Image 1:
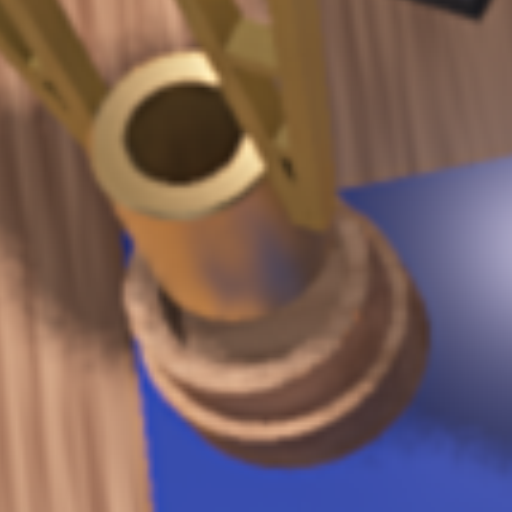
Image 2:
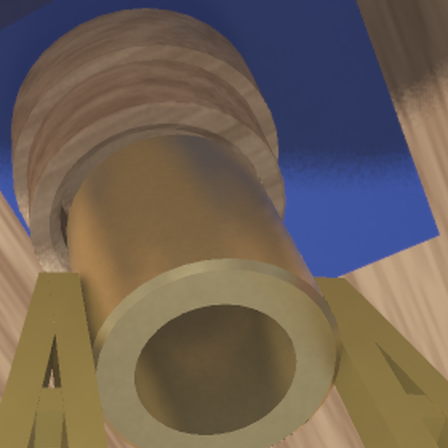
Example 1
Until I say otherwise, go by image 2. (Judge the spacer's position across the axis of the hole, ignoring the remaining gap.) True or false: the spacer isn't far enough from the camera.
True

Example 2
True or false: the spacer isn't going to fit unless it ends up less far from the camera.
False

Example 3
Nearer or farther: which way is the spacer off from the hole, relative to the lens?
Nearer

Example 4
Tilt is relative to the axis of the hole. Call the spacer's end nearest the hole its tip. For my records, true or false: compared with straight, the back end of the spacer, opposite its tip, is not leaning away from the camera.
True

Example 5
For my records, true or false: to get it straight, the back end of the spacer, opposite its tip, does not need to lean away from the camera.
False

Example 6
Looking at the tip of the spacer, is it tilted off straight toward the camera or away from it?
Away

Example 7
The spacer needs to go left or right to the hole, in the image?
Left

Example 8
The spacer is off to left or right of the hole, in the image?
Right

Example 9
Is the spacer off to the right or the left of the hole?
It's off to the right.

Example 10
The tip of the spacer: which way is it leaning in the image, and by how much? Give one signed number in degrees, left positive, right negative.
2°

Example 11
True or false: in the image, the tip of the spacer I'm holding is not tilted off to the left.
False

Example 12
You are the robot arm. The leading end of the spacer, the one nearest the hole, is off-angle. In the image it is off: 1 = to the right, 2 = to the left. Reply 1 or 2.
2
